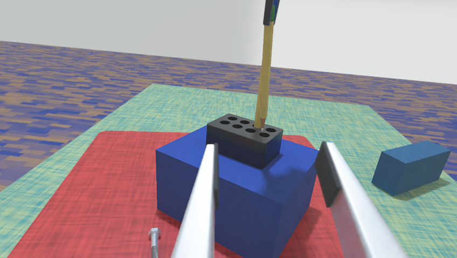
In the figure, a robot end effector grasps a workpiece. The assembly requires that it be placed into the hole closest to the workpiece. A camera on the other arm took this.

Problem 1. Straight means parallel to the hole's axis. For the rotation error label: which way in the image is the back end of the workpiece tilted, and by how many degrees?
Left, 3°
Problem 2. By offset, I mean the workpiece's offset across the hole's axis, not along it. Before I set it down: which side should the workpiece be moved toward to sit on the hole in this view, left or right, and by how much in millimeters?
Right, 3.1 millimeters
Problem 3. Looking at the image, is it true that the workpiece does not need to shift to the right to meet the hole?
No
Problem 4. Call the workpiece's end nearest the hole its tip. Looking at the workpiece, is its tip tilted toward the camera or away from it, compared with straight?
away
